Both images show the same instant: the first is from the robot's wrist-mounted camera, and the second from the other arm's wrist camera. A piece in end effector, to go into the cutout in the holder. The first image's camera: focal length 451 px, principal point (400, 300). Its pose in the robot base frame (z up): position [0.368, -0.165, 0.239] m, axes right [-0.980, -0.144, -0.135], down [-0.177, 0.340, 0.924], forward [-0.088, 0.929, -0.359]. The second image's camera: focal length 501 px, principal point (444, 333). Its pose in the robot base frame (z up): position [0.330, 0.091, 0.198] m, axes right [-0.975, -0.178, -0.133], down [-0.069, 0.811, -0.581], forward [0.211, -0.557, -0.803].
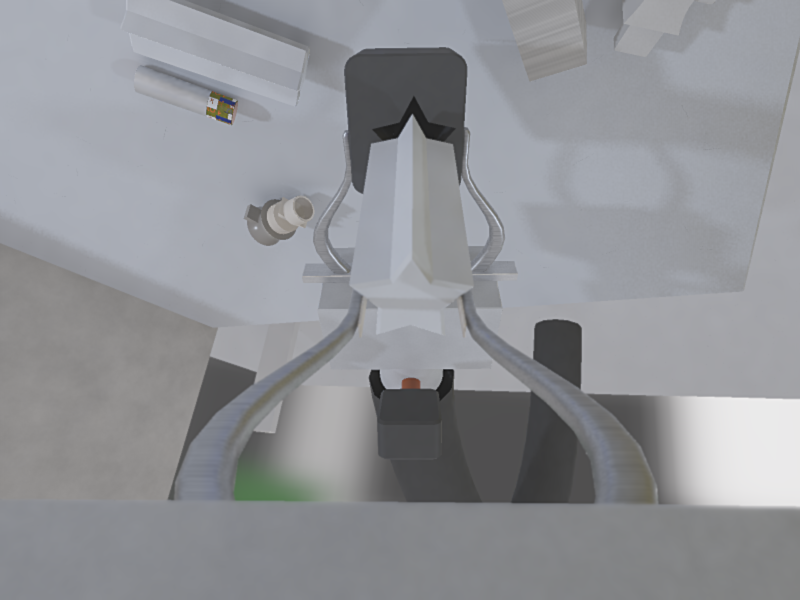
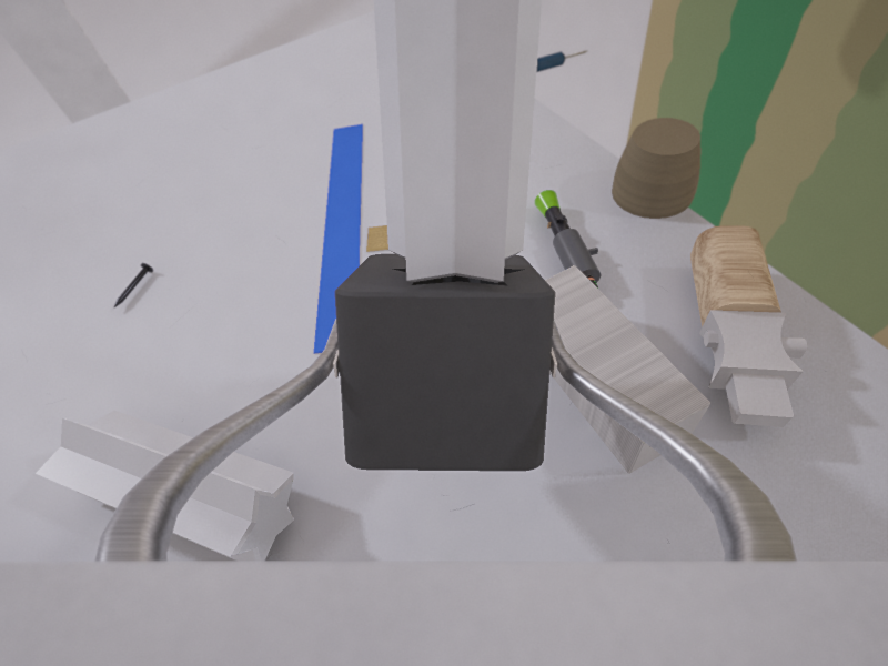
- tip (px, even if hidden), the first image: (411, 155)
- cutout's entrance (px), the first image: (413, 142)
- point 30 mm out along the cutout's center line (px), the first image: (414, 160)
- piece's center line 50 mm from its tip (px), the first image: (411, 215)
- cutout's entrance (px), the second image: (458, 273)
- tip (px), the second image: (455, 261)
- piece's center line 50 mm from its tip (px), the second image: (457, 40)
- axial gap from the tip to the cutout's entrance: 4 mm
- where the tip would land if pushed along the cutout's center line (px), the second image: (455, 276)
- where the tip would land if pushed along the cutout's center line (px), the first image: (411, 153)

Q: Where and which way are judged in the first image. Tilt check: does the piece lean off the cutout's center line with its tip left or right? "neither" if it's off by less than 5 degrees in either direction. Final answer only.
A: neither

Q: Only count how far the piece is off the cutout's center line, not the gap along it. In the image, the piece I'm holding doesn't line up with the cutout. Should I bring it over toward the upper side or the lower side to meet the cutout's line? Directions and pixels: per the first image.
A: upper

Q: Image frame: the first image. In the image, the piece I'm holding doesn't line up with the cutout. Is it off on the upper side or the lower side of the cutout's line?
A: lower

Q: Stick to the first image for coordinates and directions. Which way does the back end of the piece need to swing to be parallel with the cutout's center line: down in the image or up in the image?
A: up

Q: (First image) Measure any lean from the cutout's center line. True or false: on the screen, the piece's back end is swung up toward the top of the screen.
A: False

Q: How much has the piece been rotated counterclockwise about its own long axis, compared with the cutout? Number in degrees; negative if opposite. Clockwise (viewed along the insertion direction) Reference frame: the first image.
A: -1

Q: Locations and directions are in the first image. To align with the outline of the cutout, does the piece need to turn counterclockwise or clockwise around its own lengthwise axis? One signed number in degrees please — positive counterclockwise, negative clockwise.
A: 1
